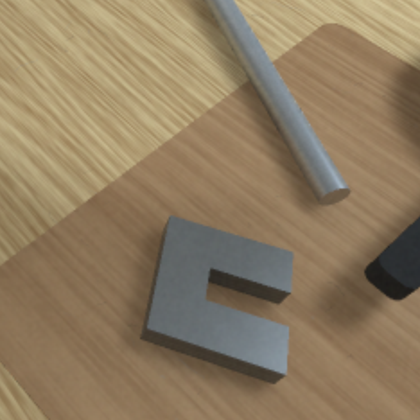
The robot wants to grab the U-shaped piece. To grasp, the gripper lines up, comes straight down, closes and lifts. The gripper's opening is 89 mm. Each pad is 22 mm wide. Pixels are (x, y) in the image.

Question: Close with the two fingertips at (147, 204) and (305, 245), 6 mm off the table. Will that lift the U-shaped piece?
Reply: No.
